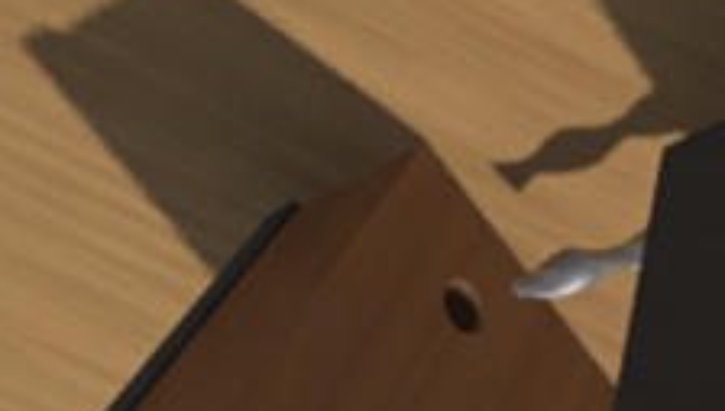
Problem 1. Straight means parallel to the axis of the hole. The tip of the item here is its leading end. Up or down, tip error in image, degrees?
Up 7°
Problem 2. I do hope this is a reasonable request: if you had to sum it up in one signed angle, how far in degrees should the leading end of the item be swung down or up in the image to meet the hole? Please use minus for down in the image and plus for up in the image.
-7°
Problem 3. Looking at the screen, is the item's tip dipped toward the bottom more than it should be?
No
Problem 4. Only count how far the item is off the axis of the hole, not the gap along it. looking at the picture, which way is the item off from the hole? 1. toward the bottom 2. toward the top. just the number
1
